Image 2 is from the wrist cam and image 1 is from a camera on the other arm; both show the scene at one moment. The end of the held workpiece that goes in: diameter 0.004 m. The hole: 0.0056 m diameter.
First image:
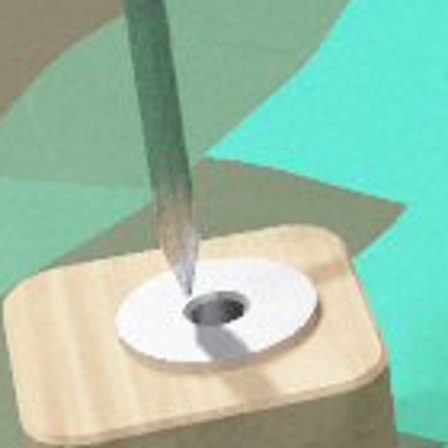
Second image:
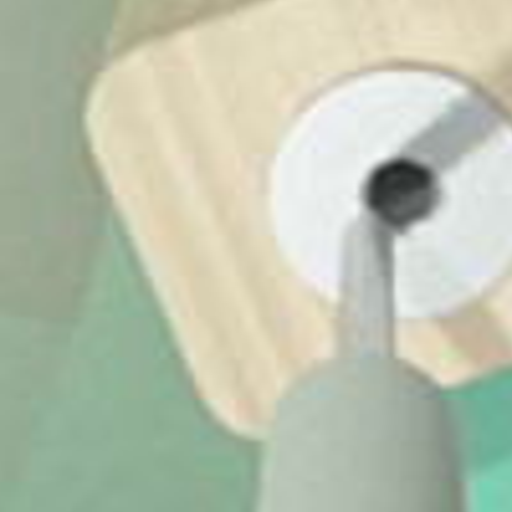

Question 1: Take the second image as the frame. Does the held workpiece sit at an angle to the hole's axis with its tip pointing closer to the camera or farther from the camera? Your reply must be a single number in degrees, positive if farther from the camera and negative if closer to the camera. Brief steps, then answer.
If it were straight, the held workpiece would be seen about 22° from end-on
It's seen about 21° from end-on
Its tail end leans 22 - 21 = 1° closer to the camera, so its tip points farther from the camera
=> 1
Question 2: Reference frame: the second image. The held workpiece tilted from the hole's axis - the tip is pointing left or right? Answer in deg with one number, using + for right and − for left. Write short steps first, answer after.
Tip at [367, 212]
30 mm back along its center line: [364, 381]
If it were straight, that would be at [369, 393]
The difference has a component of 4.1 px left
At about 15.93 px/mm, that's 4.1 / 15.93 = 0.3 mm
Its tail end leans asin(0.3 / 30) = 1° that way, so its tip points right
=> 1
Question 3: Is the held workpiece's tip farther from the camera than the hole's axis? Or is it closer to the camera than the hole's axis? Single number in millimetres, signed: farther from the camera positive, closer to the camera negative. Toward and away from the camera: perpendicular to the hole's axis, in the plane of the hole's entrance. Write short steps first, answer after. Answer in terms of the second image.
The second image: tip at [367, 212], hole at [401, 196]
The first image: tip at [188, 296], hole at [216, 308]
Let g be the gap along the axis, d the offset away from the second image's camera, and s the offset to the right in the second image
s ≈ -2.6 mm
In the second image it looks 1.1 mm out along the axis: 0.37 g + 0.93 d + 0.02 s = 1.1
In the first image it looks 1.6 mm out along the axis: 0.86 g - 0.49 d - 0.13 s = 1.6
Solving: g = 1.8 mm, d = 0.5 mm
=> 0.5
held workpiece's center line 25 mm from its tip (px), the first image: [154, 72]
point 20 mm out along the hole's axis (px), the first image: [191, 133]
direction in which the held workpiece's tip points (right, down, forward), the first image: [0.06, 0.91, 0.41]
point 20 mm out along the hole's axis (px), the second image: [407, 306]
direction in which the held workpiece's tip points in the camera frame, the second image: [0.01, -0.22, 0.97]
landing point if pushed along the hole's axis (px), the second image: [367, 203]
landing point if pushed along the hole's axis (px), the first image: [190, 311]
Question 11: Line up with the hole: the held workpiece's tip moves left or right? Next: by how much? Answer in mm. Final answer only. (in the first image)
right, 2.7 mm
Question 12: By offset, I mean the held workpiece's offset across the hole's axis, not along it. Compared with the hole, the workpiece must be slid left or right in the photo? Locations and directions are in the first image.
Right
